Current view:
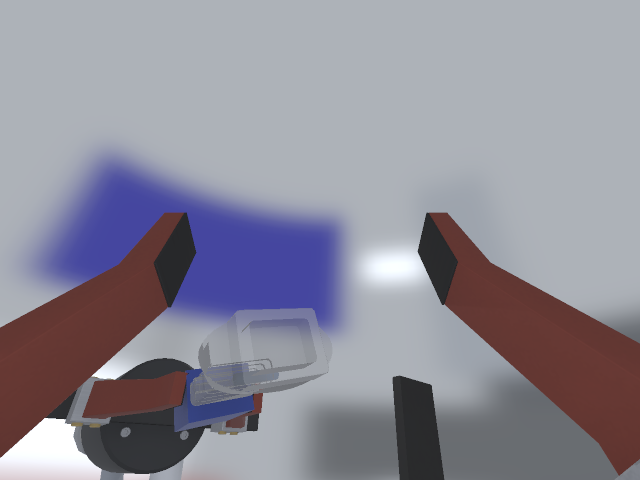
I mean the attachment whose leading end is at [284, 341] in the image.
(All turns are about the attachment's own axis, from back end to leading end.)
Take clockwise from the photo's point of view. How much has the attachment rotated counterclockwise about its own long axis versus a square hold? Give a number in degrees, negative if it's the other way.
13
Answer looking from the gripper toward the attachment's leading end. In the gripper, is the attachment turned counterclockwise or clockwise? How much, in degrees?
Clockwise, 13°
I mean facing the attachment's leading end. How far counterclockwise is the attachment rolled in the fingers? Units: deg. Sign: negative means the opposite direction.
13
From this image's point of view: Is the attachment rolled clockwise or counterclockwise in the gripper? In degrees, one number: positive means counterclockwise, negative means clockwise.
13
